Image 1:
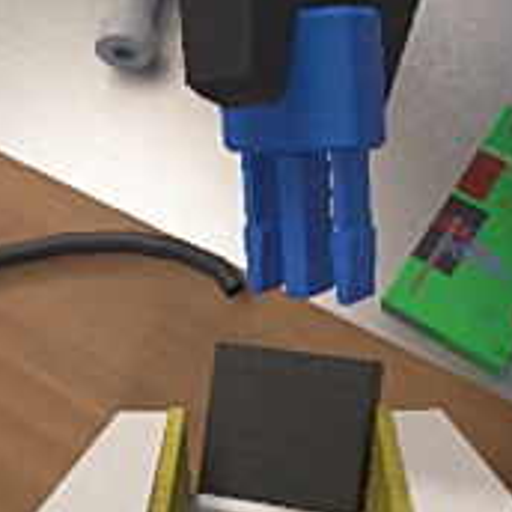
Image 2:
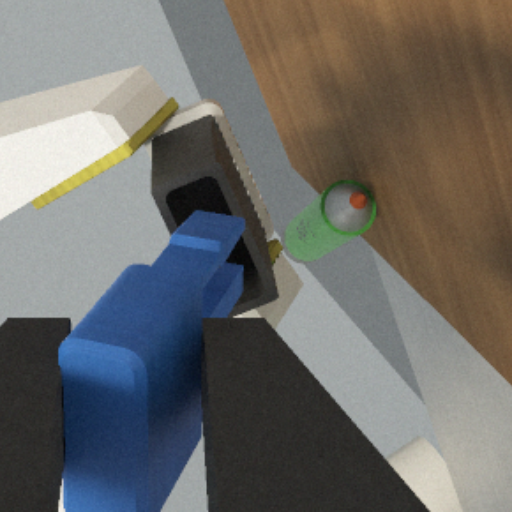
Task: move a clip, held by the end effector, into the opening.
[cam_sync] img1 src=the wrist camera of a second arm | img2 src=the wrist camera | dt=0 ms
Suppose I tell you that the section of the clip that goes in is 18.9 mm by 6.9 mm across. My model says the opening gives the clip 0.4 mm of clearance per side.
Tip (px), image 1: (311, 293)
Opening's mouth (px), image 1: (302, 352)
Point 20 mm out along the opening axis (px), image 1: (319, 213)
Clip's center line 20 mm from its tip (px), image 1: (303, 152)
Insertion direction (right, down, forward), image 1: [-0.13, 0.99, -0.07]
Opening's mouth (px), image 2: (215, 244)
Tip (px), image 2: (219, 272)
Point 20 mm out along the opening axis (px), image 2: (223, 312)
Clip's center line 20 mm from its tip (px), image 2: (165, 350)
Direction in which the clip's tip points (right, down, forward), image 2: [0.36, -0.23, 0.90]
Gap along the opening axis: 8.4 mm
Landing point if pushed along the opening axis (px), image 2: (216, 245)
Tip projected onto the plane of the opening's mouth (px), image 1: (303, 352)
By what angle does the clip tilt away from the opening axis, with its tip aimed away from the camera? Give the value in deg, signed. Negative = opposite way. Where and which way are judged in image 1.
+19
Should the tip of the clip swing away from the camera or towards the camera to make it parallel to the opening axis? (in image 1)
Towards
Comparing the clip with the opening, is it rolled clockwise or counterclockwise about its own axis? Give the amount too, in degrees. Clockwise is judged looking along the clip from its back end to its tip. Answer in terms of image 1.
23° clockwise
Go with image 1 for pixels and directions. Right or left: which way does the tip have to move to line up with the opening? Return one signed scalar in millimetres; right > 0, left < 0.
-0.2
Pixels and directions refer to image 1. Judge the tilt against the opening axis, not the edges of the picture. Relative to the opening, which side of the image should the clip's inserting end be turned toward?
Left
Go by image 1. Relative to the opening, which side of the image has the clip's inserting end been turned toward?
Right
